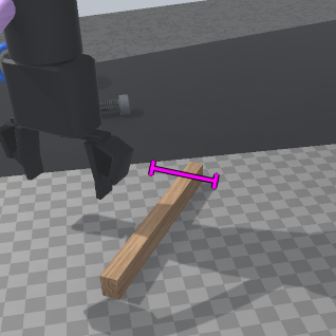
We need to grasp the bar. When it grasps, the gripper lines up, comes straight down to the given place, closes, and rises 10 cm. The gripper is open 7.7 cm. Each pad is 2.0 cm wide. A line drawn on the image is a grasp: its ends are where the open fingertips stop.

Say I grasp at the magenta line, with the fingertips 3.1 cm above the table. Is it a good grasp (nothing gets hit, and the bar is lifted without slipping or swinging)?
No
